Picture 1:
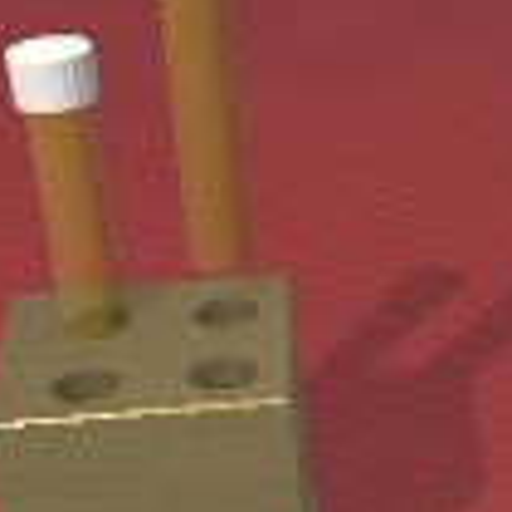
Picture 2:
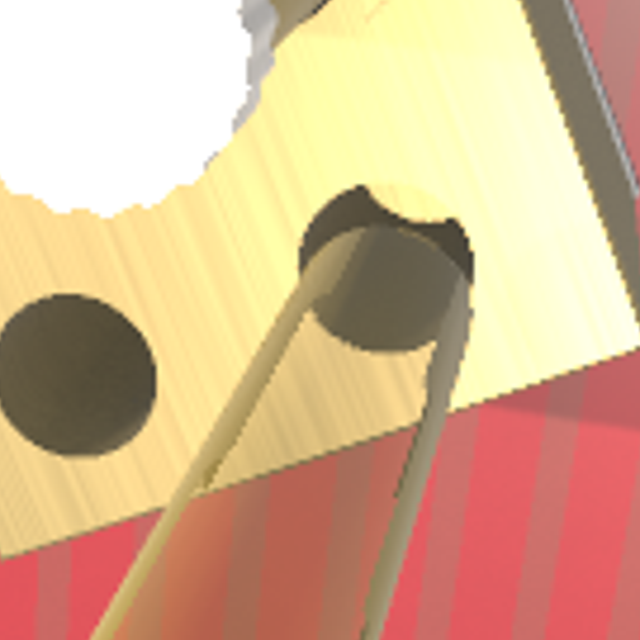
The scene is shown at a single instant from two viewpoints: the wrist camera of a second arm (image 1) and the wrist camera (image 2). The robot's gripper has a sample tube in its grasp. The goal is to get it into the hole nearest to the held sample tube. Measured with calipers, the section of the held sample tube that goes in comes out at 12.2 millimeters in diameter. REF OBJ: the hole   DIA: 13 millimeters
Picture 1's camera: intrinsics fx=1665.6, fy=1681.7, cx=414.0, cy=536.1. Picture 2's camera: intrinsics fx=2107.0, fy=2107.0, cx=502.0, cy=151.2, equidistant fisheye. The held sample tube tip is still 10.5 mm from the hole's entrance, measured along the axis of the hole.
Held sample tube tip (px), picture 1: (222, 260)
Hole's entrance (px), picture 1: (226, 312)
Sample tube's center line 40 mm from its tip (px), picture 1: (200, 59)
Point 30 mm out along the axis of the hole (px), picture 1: (207, 165)
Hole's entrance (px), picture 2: (385, 268)
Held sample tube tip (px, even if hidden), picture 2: (385, 307)
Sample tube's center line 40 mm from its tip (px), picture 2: (280, 552)
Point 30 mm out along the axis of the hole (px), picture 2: (341, 393)
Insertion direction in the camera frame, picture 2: [0.04, -0.19, 0.98]
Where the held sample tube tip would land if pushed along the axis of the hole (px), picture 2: (398, 269)
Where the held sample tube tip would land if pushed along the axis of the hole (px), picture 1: (228, 310)
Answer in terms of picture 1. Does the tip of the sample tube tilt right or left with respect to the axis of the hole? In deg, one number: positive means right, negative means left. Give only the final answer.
-1
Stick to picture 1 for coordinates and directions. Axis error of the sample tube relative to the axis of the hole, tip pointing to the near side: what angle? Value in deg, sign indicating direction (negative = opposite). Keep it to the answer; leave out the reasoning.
-4
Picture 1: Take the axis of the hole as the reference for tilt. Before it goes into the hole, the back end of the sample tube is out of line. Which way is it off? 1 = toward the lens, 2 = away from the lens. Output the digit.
1
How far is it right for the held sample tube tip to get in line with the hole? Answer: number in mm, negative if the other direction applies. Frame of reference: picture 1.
-0.4
